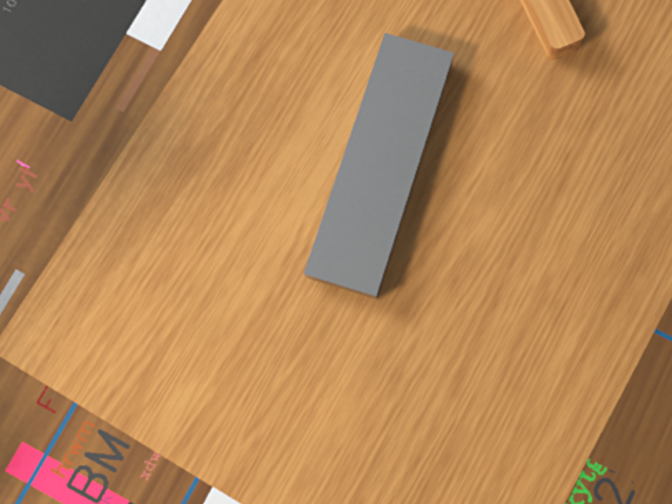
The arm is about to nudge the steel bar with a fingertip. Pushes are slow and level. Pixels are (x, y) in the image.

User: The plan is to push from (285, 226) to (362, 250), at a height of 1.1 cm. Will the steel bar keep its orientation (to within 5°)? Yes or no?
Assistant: No
